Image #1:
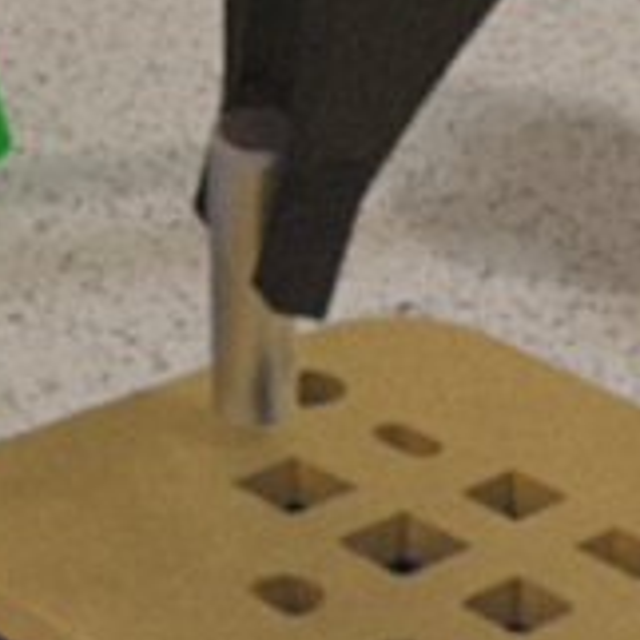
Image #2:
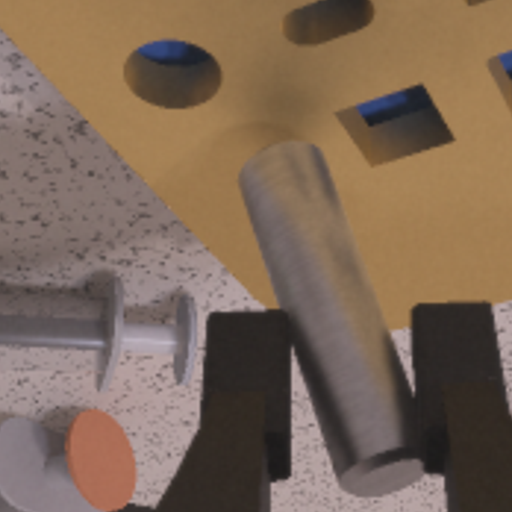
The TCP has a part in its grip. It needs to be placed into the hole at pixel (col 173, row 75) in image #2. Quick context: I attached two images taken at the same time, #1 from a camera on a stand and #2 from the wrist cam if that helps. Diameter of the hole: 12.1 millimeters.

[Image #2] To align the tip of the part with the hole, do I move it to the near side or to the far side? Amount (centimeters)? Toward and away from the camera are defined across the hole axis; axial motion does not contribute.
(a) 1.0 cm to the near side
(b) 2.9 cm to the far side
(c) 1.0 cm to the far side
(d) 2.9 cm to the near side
a
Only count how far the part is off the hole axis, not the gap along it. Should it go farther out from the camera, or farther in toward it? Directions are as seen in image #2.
Farther in toward the camera, 10 mm.
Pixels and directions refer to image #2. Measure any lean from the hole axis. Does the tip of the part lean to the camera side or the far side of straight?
It leans to the camera side, by 3°.
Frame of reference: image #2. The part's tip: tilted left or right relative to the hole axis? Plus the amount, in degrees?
left, 16°
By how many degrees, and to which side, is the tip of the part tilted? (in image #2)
16° to the left
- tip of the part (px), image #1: [253, 404]
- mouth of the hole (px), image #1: [304, 387]
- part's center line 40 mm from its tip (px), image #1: [255, 167]
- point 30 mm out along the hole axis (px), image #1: [305, 188]
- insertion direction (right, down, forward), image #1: [-0.09, 0.81, 0.58]
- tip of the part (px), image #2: [279, 164]
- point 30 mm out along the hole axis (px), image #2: [164, 276]
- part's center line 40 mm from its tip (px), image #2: [374, 435]
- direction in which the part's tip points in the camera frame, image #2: [-0.30, -0.86, 0.41]
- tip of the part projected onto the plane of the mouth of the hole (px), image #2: [278, 135]
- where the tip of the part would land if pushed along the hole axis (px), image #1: [253, 435]
